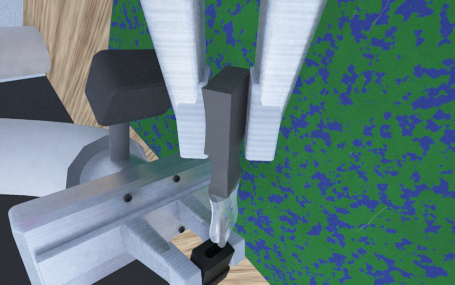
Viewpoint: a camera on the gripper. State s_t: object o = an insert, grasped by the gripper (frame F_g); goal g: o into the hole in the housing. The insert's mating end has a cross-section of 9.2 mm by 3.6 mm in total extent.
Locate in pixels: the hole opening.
[214, 250]
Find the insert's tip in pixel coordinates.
[223, 239]
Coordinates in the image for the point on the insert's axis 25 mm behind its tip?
[224, 207]
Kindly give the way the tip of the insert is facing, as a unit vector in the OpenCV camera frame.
[-0.03, 0.79, 0.61]
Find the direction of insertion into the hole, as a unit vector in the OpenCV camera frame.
[-0.23, 0.79, 0.57]
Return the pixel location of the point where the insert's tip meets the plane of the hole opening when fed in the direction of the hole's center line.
[221, 246]
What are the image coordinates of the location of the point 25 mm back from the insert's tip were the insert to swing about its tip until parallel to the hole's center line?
[236, 206]
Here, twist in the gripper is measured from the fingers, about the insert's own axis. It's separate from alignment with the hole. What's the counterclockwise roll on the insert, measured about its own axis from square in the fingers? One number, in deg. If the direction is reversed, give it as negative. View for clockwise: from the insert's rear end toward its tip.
-20
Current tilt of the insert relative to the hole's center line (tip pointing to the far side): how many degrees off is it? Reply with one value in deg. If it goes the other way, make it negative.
5
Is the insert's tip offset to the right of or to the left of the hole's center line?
Right
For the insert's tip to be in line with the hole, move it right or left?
Left
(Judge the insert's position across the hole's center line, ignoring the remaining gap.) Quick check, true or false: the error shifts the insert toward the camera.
False
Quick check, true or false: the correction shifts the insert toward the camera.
True
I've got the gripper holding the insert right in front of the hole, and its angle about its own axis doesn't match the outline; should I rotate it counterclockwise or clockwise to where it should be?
Rotate it 27° clockwise.
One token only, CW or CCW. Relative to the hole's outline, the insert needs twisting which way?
CW
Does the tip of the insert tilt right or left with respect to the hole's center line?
Right
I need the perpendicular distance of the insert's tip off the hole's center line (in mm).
5
